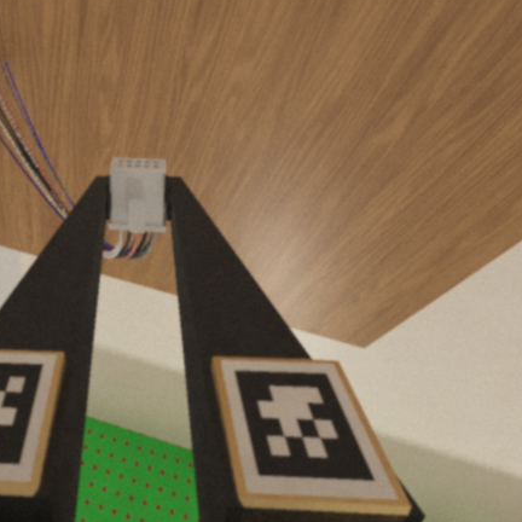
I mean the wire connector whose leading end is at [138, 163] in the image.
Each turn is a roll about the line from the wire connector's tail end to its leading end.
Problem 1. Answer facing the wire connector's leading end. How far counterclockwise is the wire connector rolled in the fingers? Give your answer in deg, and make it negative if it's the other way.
-4
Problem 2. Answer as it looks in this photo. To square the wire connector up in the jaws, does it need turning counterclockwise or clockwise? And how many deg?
4° counterclockwise
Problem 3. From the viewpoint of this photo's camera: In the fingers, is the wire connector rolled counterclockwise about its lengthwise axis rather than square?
no
